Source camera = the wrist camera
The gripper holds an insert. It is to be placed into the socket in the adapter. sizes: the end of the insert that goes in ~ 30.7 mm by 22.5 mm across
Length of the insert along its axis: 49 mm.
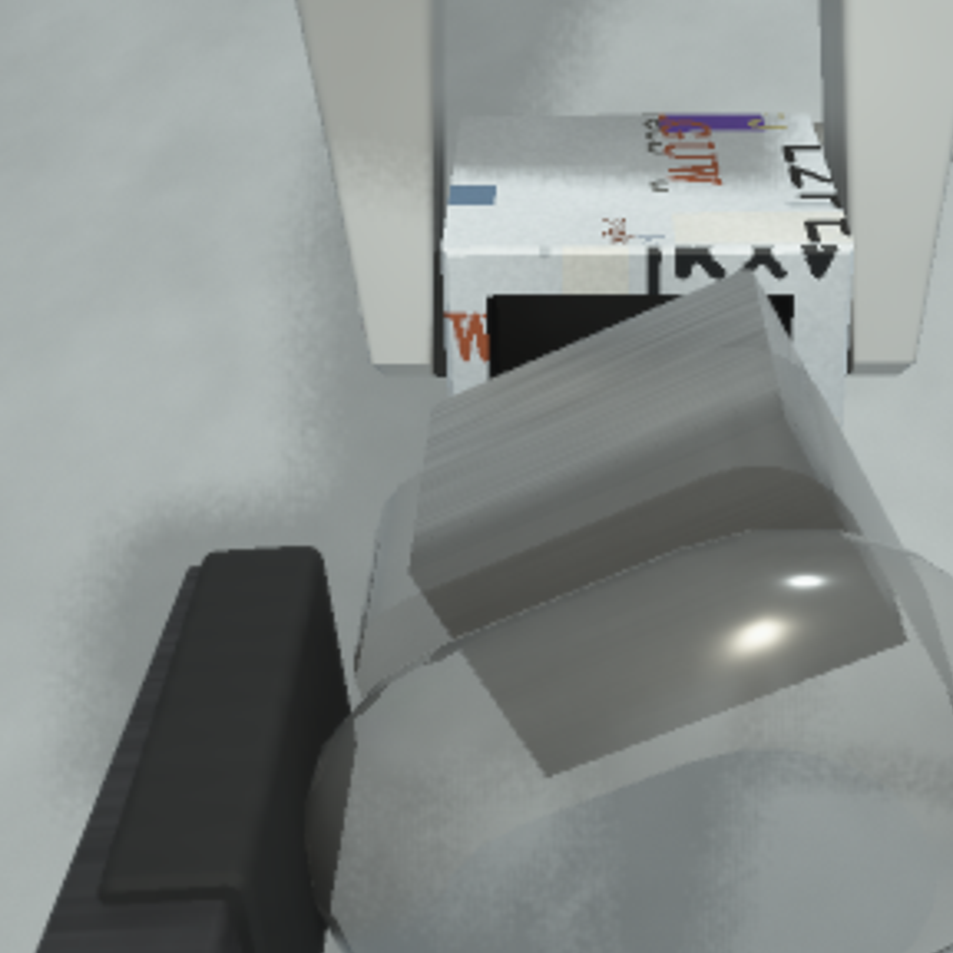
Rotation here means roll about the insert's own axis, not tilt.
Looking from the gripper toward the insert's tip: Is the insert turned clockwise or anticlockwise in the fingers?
Anticlockwise
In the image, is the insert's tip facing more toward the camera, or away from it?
Away
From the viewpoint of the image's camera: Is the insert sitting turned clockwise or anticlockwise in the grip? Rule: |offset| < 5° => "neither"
Anticlockwise
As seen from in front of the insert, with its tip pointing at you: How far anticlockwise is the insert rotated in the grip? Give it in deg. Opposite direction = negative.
-21.9
